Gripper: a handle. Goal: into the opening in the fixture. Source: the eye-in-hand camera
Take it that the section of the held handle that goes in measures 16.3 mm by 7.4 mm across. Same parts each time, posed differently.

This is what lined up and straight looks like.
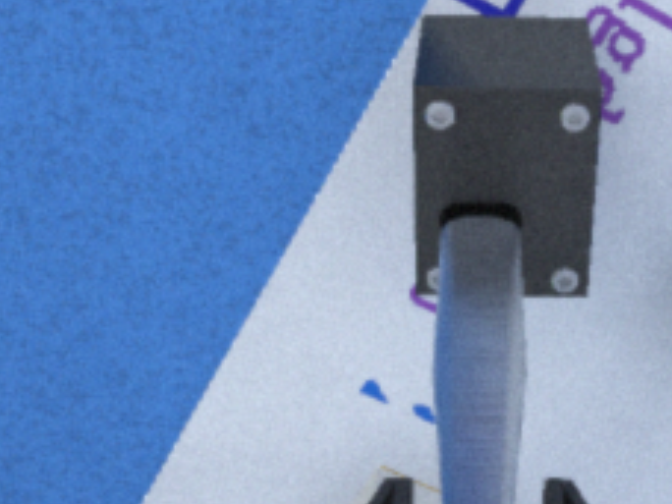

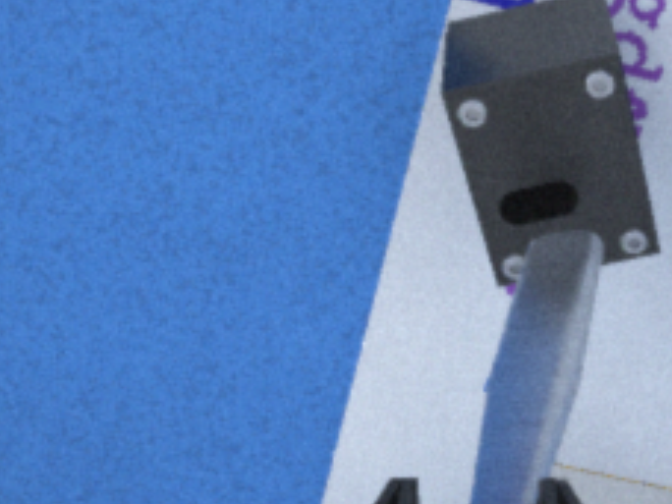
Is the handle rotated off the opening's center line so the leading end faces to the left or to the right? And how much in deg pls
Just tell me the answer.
Right, 9.7 degrees
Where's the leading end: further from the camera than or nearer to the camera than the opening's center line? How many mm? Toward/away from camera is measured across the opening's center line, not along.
Further, 3 mm
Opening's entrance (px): [538, 203]

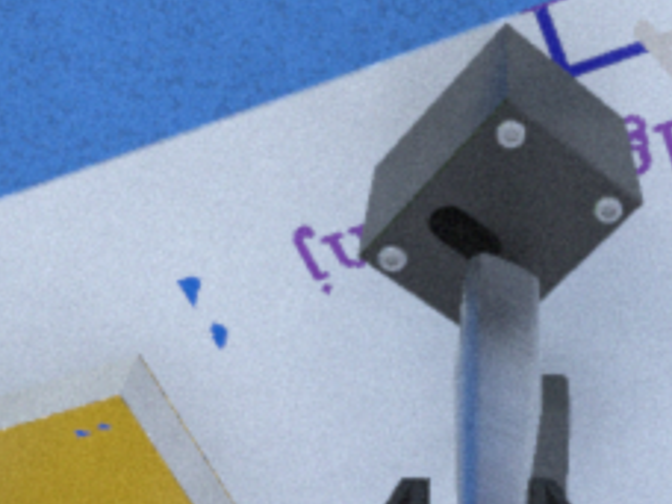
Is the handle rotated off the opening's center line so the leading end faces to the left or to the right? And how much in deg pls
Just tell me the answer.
Right, 1.9 degrees
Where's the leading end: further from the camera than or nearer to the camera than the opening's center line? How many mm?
Further, 7 mm
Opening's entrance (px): [465, 235]

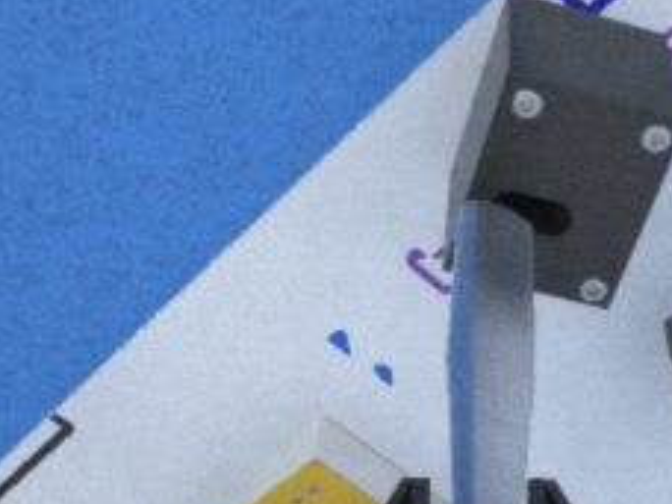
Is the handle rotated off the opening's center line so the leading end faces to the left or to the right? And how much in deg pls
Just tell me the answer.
Right, 0.4 degrees
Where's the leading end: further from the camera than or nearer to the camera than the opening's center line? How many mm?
0 mm
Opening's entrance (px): [531, 214]

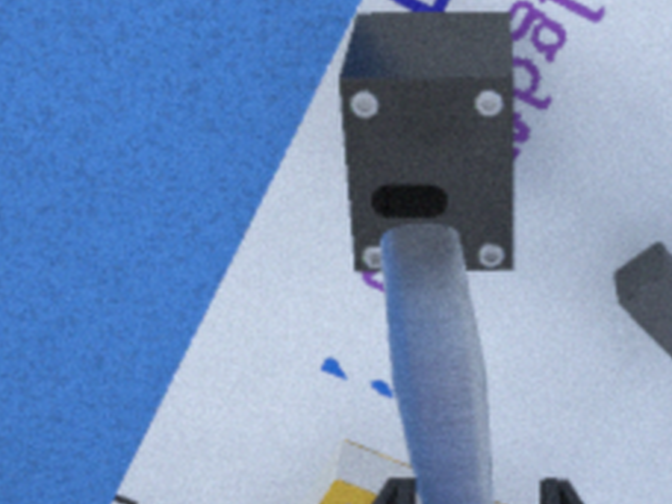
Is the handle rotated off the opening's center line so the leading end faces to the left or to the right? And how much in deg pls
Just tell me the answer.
Left, 6.8 degrees
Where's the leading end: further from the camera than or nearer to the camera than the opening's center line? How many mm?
Nearer, 6 mm
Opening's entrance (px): [409, 201]

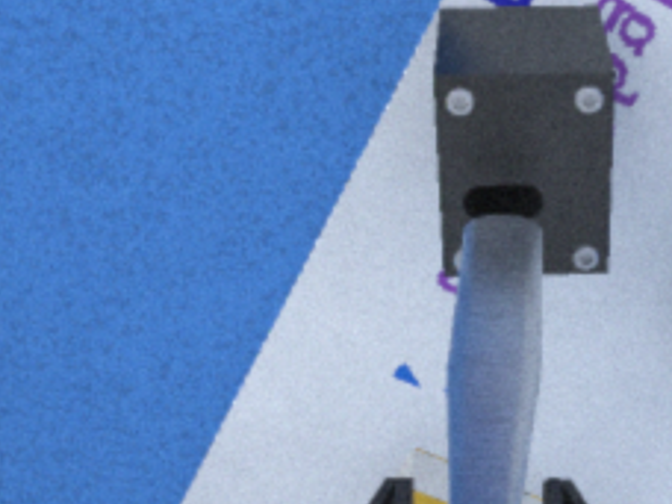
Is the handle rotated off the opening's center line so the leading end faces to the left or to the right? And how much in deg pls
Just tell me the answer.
Right, 2.7 degrees
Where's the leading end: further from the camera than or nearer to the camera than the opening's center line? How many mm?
Nearer, 2 mm
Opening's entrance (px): [503, 202]

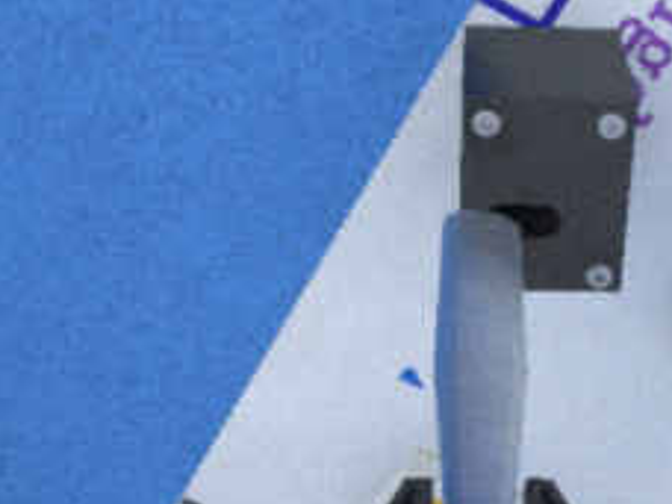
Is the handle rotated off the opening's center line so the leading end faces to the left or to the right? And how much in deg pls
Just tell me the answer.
0.0 degrees
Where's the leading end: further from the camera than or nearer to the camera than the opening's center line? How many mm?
Nearer, 10 mm
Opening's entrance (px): [522, 221]

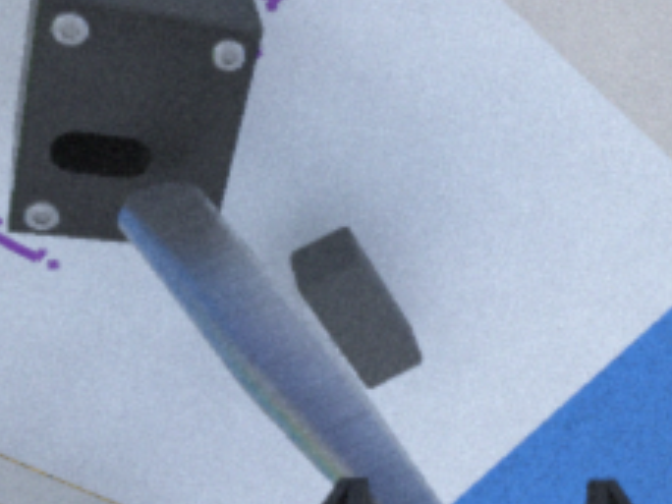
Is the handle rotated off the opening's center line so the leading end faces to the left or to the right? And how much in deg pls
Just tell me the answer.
Left, 21.4 degrees
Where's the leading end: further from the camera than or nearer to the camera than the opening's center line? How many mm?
Further, 5 mm
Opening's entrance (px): [101, 155]
